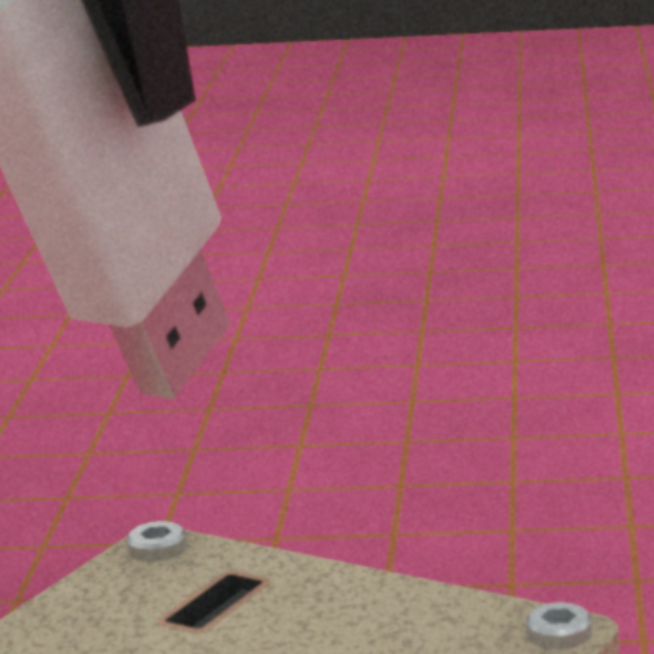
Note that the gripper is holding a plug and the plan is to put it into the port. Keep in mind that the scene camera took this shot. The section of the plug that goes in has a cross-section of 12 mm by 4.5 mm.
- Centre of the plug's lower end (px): (186, 359)
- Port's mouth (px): (214, 601)
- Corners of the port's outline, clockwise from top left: (162, 621), (228, 573), (264, 581), (200, 630)
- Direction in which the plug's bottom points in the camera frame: [0.22, 0.69, 0.69]
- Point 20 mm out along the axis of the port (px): (194, 433)
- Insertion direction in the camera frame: [0.05, 0.90, 0.43]
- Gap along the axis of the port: 28.4 mm
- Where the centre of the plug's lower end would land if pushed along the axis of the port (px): (214, 601)
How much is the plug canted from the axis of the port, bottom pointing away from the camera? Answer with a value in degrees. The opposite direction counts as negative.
17
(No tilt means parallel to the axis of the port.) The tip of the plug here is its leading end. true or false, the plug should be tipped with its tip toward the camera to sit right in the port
true
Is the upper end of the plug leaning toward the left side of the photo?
Yes
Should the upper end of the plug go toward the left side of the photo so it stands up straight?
No
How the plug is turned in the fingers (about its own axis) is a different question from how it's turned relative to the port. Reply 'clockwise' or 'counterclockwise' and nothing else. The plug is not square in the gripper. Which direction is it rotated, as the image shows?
clockwise
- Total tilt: 22°
